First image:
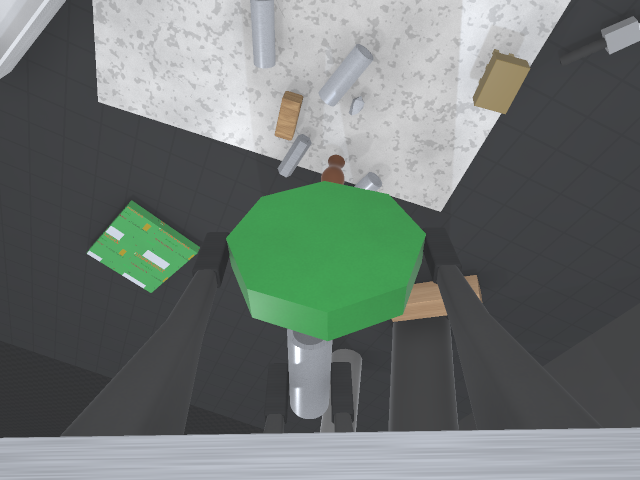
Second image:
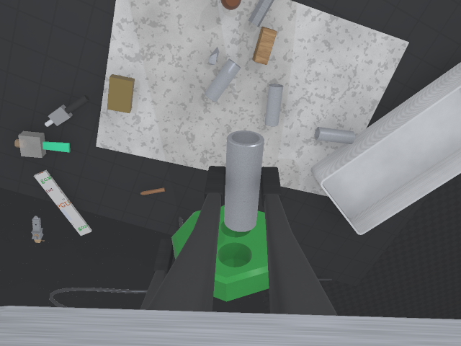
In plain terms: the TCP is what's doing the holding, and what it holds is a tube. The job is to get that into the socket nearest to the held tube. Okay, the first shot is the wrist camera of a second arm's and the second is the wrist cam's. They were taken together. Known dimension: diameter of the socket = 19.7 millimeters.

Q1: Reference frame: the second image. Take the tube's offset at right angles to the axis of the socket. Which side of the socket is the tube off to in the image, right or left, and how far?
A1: Right, 2.9 mm
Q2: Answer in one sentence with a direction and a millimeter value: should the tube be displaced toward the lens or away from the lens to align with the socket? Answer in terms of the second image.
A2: It should be displaced 3.6 mm toward the lens.
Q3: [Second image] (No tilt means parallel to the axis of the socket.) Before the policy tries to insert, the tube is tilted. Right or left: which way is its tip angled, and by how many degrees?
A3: Left, 2 degrees
